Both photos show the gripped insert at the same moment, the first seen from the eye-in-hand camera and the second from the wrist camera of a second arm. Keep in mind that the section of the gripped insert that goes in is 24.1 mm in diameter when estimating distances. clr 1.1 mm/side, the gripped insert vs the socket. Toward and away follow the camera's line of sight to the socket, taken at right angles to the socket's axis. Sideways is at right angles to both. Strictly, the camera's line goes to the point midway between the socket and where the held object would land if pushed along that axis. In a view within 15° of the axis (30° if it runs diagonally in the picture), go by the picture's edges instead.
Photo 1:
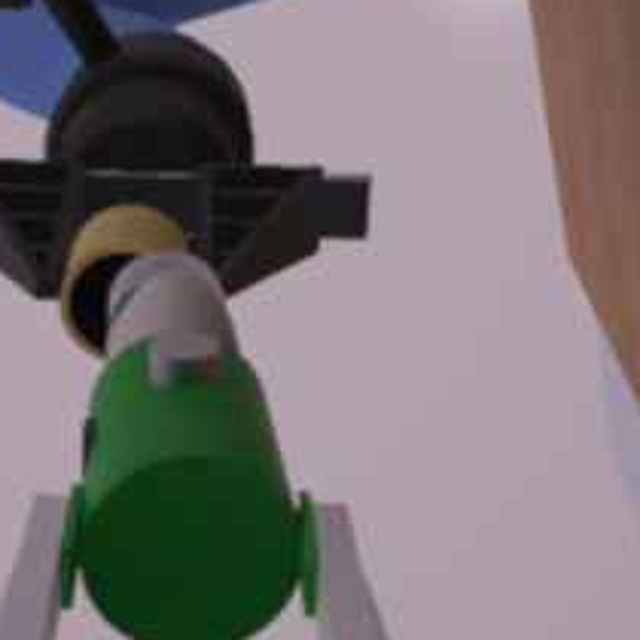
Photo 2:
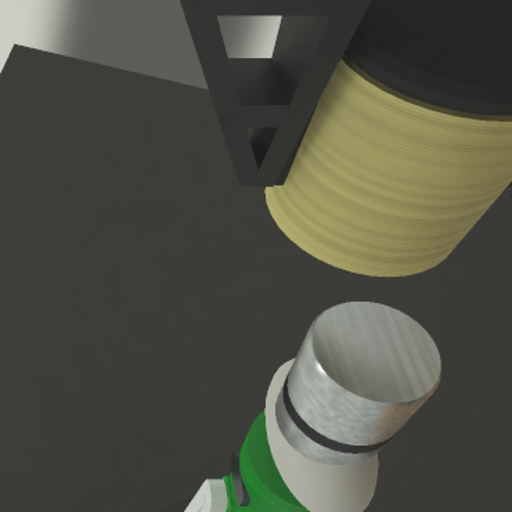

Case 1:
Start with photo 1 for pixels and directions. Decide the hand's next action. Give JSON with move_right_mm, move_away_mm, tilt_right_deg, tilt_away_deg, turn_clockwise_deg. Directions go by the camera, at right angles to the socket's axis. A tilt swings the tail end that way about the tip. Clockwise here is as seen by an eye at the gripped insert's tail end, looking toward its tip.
{"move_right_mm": -9.1, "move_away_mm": 13.3, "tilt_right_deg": -4, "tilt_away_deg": 3, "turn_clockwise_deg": 0}
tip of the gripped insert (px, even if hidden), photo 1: [166, 303]
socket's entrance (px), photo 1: [124, 305]
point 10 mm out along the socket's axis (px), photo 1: [121, 323]
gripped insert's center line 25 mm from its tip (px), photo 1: [171, 352]
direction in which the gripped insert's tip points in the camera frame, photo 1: [-0.05, -0.26, 0.96]
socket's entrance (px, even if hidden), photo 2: [359, 203]
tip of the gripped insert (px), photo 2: [374, 349]
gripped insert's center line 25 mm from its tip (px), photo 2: [335, 408]
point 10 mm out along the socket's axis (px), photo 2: [336, 243]
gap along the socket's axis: 26.5 mm
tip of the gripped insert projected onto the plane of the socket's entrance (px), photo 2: [451, 261]
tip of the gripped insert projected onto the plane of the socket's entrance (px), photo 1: [170, 257]
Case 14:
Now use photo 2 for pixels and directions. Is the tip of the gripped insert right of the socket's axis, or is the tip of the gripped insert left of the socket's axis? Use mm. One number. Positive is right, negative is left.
16.0
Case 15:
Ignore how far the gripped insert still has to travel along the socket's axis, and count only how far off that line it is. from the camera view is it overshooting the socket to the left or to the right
to the right
